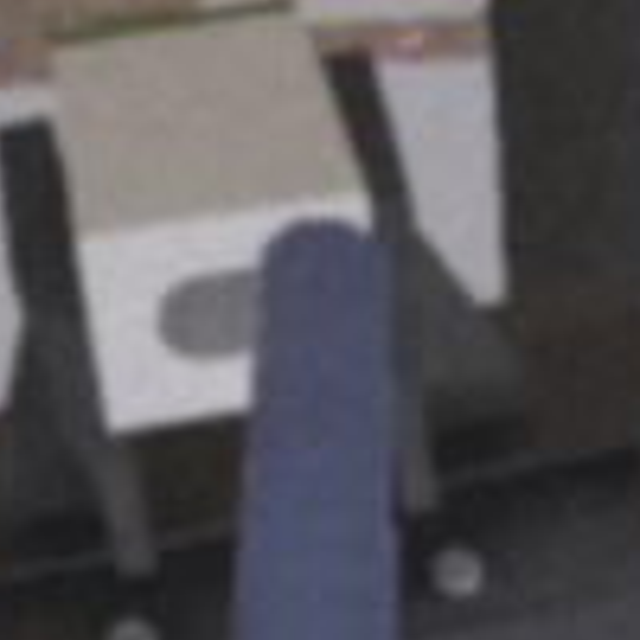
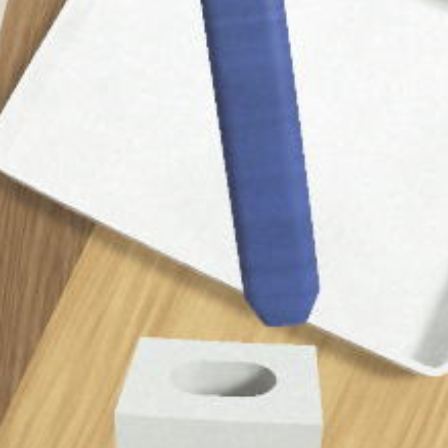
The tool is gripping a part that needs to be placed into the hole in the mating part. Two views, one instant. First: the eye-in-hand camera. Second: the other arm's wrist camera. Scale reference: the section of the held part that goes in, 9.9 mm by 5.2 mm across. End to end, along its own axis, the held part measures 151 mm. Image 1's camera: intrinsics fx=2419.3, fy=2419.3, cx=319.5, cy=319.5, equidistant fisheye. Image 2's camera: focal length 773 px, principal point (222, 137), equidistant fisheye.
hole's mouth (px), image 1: (234, 313)
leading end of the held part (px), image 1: (322, 234)
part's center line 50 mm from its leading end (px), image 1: (313, 630)
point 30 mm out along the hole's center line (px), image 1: (288, 529)
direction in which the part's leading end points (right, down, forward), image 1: [0.01, -0.52, 0.86]
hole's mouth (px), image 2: (223, 377)
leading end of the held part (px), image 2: (285, 320)
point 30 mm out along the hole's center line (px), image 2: (229, 138)
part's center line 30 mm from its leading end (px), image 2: (255, 92)
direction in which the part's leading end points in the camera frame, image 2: [0.14, 0.97, 0.19]
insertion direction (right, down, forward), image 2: [-0.02, 0.97, 0.23]
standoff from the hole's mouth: 4.0 mm
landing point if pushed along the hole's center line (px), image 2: (283, 347)
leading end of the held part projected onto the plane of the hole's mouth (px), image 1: (315, 210)
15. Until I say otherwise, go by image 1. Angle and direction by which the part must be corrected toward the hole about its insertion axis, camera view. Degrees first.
7° counterclockwise
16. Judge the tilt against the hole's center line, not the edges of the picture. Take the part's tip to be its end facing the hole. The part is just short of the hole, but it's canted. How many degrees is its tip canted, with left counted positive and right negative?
-9°
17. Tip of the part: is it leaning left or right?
Right.
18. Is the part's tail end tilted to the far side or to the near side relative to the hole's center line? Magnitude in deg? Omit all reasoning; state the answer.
near side, 3 deg
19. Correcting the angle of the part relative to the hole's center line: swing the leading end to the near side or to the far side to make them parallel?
near side
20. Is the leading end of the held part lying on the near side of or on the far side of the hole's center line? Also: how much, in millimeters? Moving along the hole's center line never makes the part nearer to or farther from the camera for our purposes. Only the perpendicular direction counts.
near side, 7.4 mm
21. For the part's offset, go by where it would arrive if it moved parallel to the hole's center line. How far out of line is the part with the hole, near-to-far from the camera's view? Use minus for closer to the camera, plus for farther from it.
-7.4 mm
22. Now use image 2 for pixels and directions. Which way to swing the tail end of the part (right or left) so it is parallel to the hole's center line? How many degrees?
right, 10 deg
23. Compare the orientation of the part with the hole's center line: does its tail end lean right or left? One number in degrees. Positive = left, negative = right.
10
